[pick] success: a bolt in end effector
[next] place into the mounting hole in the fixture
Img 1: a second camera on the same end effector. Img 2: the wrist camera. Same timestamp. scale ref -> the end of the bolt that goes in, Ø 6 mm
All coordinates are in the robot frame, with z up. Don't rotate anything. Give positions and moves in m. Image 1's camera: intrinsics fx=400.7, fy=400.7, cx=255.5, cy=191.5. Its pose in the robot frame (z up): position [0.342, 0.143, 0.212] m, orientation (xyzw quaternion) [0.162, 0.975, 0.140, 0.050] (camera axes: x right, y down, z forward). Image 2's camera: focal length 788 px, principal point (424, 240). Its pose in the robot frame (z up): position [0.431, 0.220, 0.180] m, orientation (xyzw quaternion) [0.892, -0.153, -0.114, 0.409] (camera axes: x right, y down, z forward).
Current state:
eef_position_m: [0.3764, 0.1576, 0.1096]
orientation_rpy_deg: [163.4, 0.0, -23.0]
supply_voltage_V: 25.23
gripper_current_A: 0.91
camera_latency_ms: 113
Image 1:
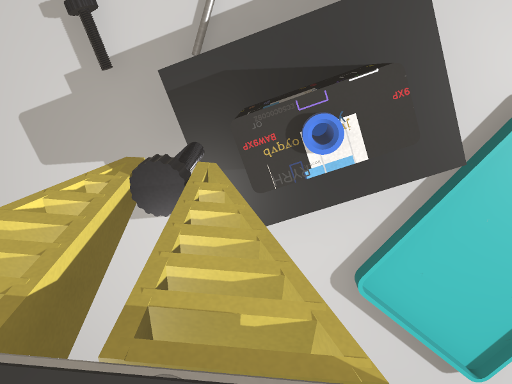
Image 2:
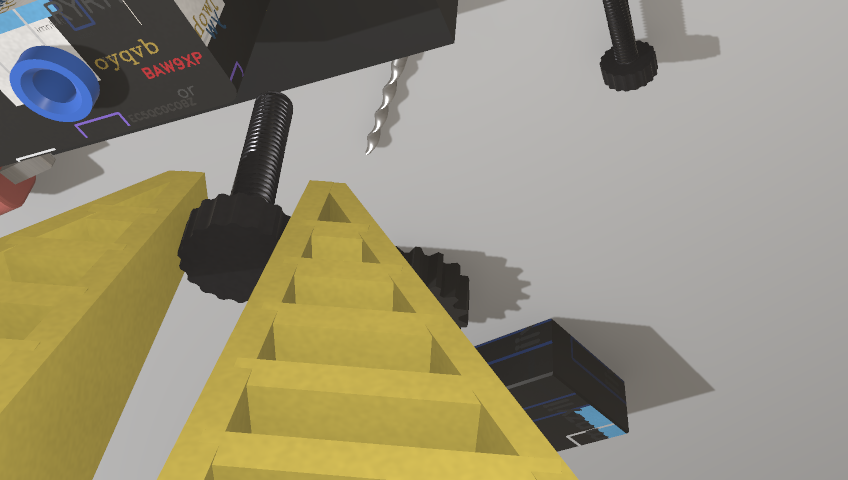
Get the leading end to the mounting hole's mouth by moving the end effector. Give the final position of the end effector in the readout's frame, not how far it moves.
[0.3370, 0.1669, 0.1023]
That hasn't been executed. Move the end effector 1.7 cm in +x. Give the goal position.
[0.3934, 0.1576, 0.1096]
